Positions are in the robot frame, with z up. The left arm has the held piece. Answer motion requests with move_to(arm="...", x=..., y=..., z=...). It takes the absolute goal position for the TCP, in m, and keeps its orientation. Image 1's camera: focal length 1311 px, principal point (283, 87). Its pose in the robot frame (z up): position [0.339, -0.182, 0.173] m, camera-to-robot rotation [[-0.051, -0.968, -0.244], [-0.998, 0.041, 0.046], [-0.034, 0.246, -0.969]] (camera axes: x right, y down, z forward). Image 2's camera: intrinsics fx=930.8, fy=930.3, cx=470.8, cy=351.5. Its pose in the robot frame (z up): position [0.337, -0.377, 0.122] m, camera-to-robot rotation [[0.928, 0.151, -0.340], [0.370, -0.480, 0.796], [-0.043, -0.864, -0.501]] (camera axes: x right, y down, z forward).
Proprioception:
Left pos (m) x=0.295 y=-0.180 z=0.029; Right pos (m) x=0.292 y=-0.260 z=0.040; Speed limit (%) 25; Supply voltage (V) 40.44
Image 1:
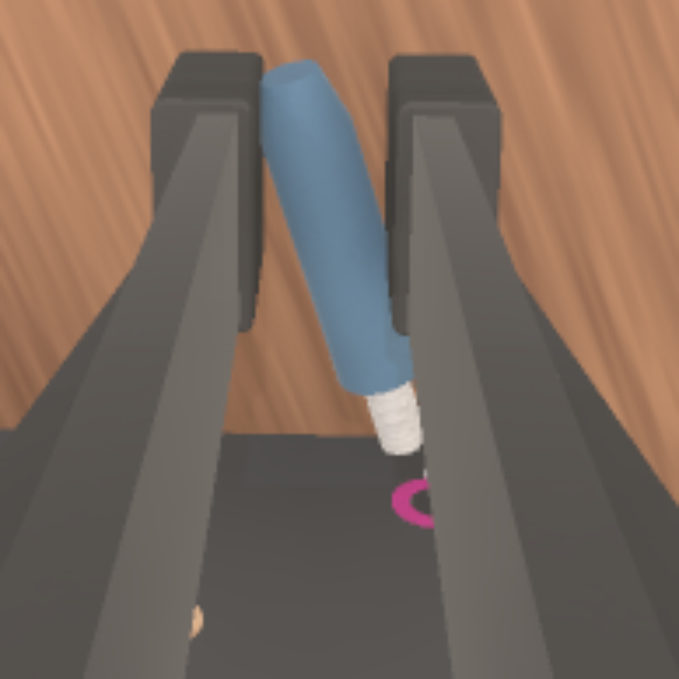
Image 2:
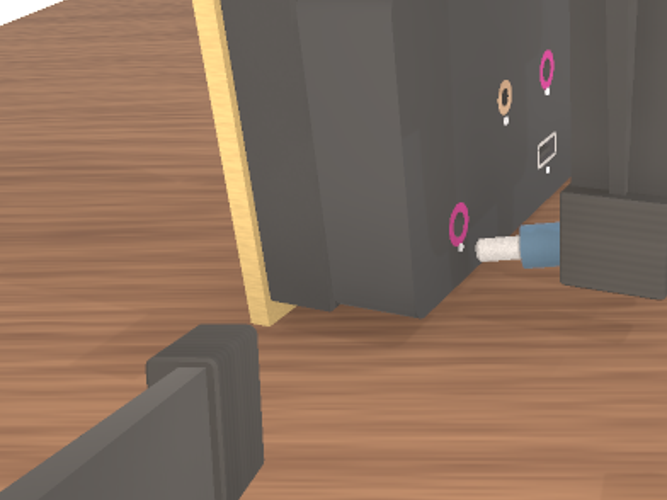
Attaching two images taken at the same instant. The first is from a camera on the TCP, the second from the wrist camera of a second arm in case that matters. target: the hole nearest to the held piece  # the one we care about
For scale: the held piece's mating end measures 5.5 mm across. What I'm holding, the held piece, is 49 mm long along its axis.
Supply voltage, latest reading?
40.44 V
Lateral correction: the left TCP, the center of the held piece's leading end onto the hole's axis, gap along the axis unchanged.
move_to(arm="left", x=0.295, y=-0.183, z=0.037)
